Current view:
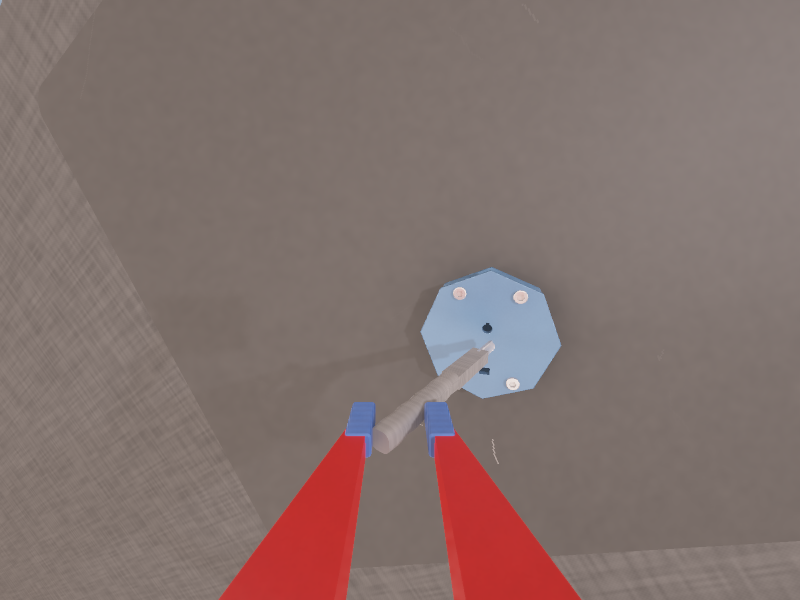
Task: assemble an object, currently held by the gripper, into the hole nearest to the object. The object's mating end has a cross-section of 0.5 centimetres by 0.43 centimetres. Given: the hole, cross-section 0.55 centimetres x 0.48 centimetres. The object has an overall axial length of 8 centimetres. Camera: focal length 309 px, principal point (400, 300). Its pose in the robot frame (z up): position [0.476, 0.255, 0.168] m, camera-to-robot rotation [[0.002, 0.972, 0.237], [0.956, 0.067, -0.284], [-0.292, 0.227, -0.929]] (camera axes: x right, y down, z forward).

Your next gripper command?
Tilt the object's back end 20° to the right, pivoting on its tip. Shift the object 2.3 mm to the left and 4.8 mm toward the viewer. Then slide it straight in.

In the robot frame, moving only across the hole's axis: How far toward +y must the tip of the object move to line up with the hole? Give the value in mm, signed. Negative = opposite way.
-2.3

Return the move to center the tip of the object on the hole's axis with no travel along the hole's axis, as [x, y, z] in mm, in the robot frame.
[-4.8, -2.3, 0.0]

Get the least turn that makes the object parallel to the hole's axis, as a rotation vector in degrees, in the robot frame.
[-20, -1, 0]
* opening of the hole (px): (487, 329)
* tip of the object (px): (490, 345)
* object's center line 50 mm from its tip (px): (436, 392)
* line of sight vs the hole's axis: 18°
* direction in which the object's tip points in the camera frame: [0.60, -0.21, 0.77]
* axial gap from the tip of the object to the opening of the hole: 10.3 mm
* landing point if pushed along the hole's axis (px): (491, 338)
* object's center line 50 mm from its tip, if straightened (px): (488, 403)
